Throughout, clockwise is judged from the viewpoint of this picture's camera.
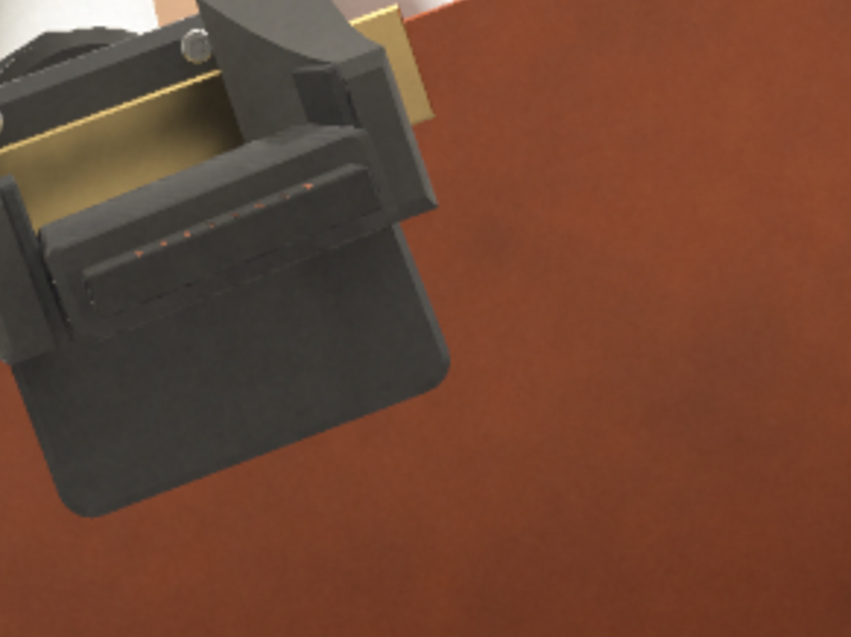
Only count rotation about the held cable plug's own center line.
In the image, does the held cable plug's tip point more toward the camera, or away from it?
toward

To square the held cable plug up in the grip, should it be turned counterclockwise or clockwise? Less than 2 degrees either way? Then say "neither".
neither

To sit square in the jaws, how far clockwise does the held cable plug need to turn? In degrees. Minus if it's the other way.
2
